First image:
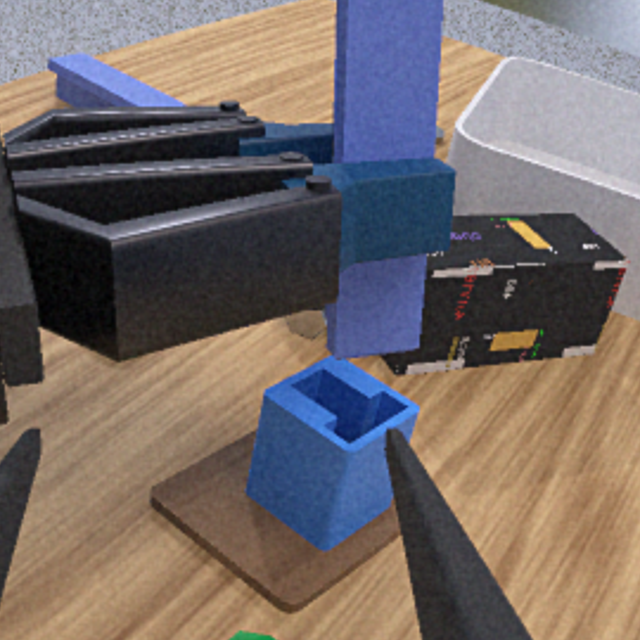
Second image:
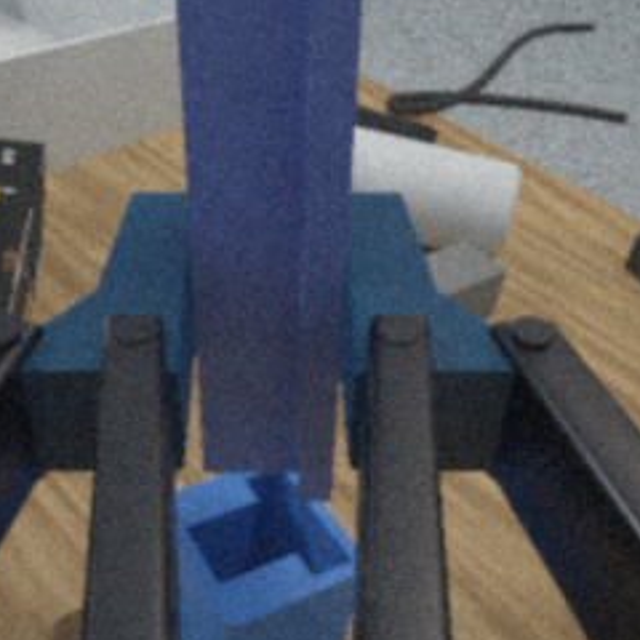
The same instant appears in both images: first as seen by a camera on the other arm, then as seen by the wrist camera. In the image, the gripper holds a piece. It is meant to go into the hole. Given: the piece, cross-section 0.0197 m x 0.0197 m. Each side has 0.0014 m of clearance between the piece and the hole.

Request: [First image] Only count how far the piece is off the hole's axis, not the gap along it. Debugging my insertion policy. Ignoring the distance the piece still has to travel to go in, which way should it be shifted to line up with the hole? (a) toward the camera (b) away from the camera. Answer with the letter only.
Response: a
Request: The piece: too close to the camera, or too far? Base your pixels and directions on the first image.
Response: Too far
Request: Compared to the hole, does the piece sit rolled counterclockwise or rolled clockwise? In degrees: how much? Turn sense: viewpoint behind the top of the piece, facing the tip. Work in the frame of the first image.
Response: clockwise, 31°
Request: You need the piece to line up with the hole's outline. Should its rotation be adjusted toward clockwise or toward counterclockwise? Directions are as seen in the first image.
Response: It should be adjusted toward counterclockwise.
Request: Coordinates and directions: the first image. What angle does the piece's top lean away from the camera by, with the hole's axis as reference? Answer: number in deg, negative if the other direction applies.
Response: 5
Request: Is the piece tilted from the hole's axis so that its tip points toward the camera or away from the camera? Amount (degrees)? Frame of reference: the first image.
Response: toward, 5°
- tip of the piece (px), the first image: [360, 338]
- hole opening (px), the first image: [342, 400]
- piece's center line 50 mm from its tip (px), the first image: [371, 120]
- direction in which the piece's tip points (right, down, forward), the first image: [0.00, 0.86, 0.51]
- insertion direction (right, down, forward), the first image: [-0.14, 0.78, 0.61]
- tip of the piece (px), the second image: [266, 454]
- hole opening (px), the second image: [260, 532]
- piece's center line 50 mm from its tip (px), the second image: [266, 200]
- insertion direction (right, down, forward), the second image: [-0.15, 0.87, 0.47]
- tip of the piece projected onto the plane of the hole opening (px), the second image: [251, 525]
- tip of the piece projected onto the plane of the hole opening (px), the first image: [346, 396]
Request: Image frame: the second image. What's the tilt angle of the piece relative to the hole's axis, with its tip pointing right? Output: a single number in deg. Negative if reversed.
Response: 8
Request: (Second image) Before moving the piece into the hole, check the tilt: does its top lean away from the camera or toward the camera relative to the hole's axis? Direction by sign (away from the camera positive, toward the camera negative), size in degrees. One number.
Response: -7
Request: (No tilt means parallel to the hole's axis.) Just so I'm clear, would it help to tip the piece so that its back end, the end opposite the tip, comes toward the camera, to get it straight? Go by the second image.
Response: No
